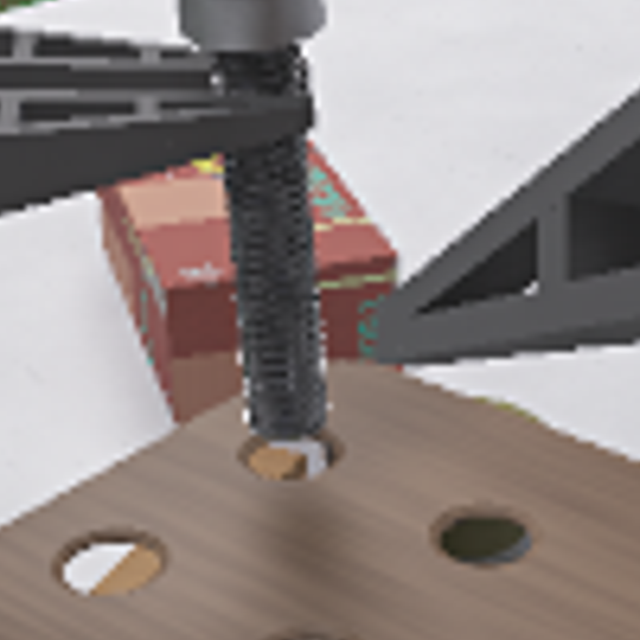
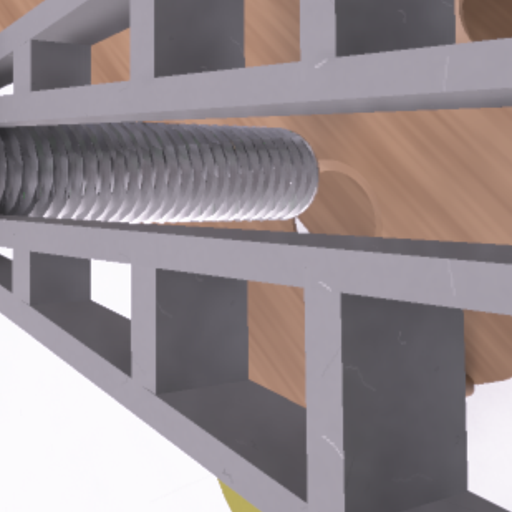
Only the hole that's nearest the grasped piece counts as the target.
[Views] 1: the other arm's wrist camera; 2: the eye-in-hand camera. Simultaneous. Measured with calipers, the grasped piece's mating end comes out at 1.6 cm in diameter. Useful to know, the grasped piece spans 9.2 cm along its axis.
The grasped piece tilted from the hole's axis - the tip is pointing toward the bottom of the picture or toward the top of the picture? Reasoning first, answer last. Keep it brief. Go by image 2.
Tip at (283, 173)
50 mm back along its center line: (59, 171)
If it were straight, that would be at (53, 186)
The difference has a component of 13.8 px toward the top of the picture
At about 6.91 px/mm, that's 13.8 / 6.91 = 2.0 mm
Its tail end leans asin(2.0 / 50) = 2° that way, so its tip points toward the bottom of the picture
Answer: Down
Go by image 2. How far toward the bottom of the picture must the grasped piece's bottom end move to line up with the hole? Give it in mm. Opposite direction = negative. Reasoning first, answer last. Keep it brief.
Tip at (283, 173), hole at (328, 220)
Gap along the axis ≈ 12.0 mm
Pushed straight in, it lands at (328, 171)
Its miss has a component of 48.9 px toward the top of the picture
Scale that way ≈ 5.67 px/mm
Offset = 48.9 / 5.67 = 8.6 mm
Answer: +8.6
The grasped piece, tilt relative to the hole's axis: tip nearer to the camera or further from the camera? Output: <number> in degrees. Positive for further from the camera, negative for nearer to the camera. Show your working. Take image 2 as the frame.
If it were straight, the grasped piece would be seen about 40° from end-on
It's seen about 38° from end-on
Its tail end leans 40 - 38 = 2° nearer to the camera, so its tip points further from the camera
Answer: +2
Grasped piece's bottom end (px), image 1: (288, 422)
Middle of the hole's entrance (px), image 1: (291, 451)
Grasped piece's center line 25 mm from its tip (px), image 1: (278, 309)
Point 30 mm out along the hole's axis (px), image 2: (208, 231)
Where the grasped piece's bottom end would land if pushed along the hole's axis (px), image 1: (291, 474)
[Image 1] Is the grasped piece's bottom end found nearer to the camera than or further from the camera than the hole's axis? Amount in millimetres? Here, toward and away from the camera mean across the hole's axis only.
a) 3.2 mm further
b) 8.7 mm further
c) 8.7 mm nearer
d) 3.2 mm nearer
c
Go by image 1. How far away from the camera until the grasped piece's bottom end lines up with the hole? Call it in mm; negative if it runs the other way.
+8.7
